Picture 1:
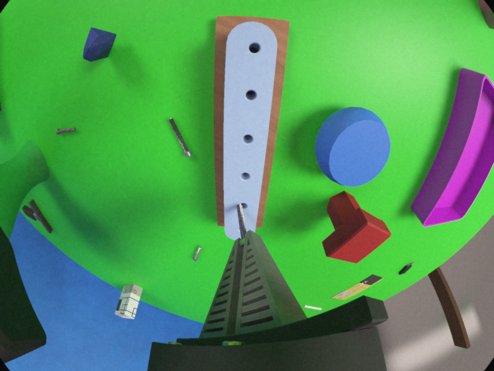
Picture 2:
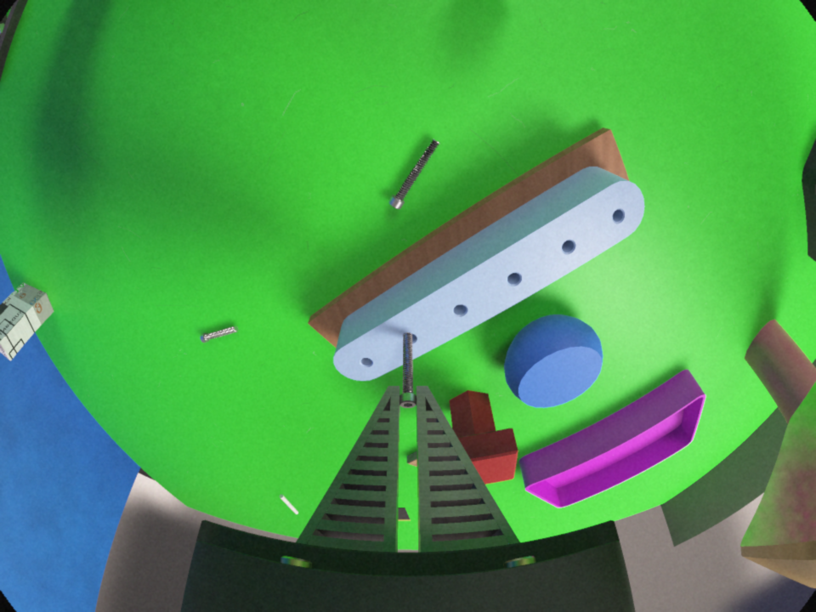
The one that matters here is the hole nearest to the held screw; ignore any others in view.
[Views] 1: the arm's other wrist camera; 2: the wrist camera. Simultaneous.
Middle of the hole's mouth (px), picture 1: (243, 206)
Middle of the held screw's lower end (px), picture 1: (239, 205)
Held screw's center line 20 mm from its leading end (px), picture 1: (244, 238)
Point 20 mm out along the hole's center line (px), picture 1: (242, 235)
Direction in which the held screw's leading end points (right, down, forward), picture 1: [-0.14, -0.67, 0.73]
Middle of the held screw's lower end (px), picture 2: (407, 334)
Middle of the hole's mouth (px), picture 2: (409, 338)
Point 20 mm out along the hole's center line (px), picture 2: (410, 387)
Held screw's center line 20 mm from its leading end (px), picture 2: (407, 391)
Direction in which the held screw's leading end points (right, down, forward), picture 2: [0.00, -0.72, 0.69]
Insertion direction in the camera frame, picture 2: [0.00, -0.59, 0.81]
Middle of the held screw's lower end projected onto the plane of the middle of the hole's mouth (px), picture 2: (407, 333)
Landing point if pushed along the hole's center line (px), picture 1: (239, 205)

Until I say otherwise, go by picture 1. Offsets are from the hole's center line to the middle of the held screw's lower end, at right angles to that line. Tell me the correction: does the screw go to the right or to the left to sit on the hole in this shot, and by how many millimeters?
To the right, 2 millimeters

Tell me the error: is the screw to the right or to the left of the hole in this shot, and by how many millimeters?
To the left, 2 millimeters

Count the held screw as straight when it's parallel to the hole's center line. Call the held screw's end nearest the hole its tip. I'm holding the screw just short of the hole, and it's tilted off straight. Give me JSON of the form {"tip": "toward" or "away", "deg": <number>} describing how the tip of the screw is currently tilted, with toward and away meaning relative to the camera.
{"tip": "toward", "deg": 6.3}

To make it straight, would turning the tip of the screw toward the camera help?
No

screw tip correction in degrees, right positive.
8.4

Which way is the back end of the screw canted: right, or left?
It's canted right.

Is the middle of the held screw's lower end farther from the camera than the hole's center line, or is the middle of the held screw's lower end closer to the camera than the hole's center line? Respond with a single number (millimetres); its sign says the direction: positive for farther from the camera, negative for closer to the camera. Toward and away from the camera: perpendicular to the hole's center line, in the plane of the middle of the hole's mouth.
-1

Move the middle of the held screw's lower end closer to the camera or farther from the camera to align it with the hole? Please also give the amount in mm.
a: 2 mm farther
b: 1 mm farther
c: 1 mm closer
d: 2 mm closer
b
